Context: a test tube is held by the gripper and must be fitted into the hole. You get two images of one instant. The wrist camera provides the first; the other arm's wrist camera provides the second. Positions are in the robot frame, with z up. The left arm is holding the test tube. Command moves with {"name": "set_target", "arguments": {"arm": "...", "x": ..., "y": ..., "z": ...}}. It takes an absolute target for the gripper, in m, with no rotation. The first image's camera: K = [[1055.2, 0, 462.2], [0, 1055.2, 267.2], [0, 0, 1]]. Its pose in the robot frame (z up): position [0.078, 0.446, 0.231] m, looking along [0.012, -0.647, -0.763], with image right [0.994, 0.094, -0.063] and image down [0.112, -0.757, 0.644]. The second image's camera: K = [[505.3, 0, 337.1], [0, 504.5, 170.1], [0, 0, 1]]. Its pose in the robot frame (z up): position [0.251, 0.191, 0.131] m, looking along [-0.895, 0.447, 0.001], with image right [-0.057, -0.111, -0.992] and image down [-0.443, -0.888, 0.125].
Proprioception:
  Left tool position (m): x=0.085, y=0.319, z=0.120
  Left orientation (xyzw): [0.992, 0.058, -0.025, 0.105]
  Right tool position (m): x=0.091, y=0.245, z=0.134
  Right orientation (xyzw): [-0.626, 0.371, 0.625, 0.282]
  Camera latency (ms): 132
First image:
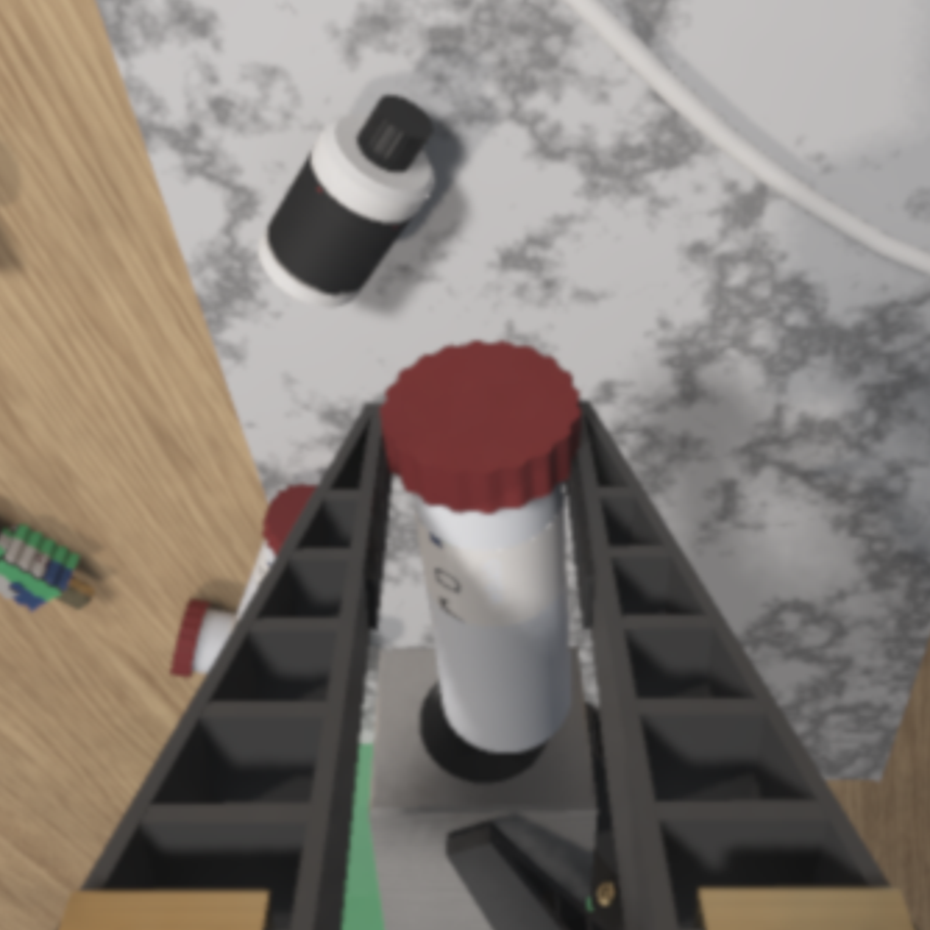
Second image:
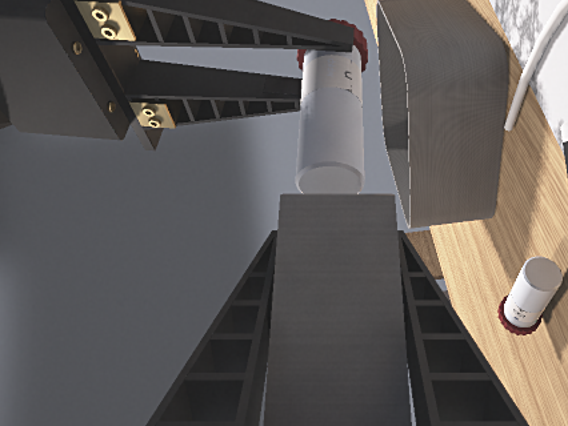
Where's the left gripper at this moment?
x=0.085, y=0.319, z=0.120

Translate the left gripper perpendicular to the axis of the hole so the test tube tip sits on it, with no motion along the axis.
{"name": "set_target", "arguments": {"arm": "left", "x": 0.081, "y": 0.318, "z": 0.117}}
